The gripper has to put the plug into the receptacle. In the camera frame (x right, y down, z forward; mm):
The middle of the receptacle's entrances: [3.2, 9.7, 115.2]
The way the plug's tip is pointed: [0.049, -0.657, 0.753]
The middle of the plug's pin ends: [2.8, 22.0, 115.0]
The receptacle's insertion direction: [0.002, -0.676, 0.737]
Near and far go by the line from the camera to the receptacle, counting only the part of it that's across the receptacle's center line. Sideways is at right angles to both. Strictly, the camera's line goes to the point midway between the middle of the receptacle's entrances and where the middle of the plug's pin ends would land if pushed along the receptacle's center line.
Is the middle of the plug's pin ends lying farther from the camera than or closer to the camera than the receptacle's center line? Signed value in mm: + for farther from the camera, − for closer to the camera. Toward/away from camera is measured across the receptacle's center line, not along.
9

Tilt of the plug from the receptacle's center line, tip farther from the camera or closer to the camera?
farther

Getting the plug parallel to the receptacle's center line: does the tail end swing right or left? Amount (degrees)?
3 degrees right

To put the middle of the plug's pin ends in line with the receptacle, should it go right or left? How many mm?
1 mm right
